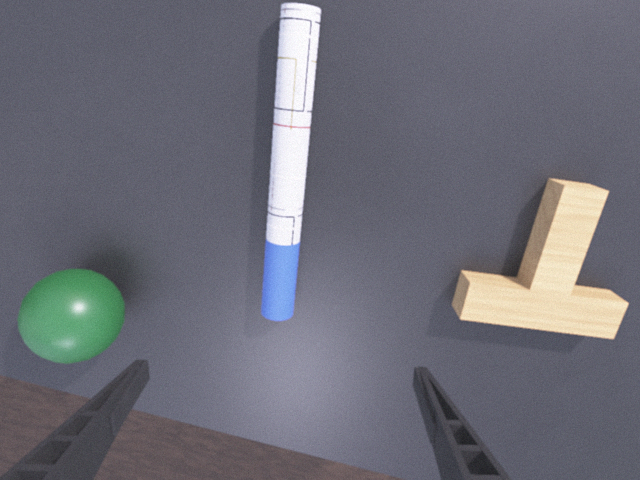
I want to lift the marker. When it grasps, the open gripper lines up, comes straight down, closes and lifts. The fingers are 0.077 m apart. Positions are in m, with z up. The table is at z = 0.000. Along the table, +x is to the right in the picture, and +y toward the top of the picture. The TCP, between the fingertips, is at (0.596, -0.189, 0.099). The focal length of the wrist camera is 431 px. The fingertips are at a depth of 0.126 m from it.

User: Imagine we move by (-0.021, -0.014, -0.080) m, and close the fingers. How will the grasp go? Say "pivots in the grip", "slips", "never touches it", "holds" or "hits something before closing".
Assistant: never touches it

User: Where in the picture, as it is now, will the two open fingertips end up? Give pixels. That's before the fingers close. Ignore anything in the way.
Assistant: (172, 292) and (334, 296)
